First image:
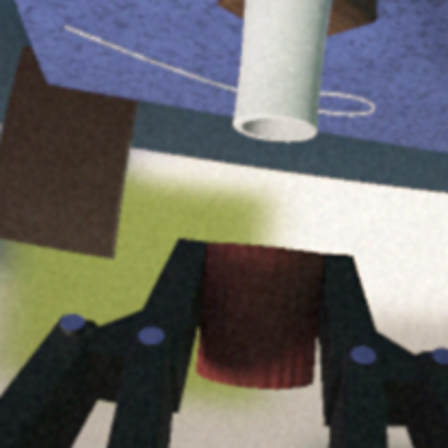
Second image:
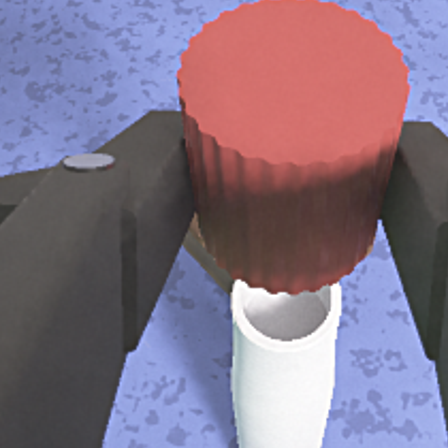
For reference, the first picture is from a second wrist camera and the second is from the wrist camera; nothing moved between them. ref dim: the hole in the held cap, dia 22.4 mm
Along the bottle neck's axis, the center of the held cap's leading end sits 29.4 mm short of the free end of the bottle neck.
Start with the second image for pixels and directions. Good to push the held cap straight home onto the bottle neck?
Yes. It's lined up and straight, so push it straight on.
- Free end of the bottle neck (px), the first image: (275, 130)
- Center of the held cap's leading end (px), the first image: (265, 248)
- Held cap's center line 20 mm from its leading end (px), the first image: (258, 332)
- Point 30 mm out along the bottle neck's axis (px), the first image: (264, 251)
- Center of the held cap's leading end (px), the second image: (288, 212)
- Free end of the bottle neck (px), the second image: (286, 296)
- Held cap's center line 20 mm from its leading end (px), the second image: (292, 130)
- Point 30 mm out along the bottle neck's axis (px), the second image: (290, 210)
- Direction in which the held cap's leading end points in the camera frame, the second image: [-0.06, 0.64, 0.77]
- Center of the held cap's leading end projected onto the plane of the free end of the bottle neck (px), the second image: (285, 296)
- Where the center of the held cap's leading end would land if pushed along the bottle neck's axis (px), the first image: (276, 130)
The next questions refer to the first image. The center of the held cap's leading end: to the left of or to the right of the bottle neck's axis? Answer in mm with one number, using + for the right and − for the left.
0.4
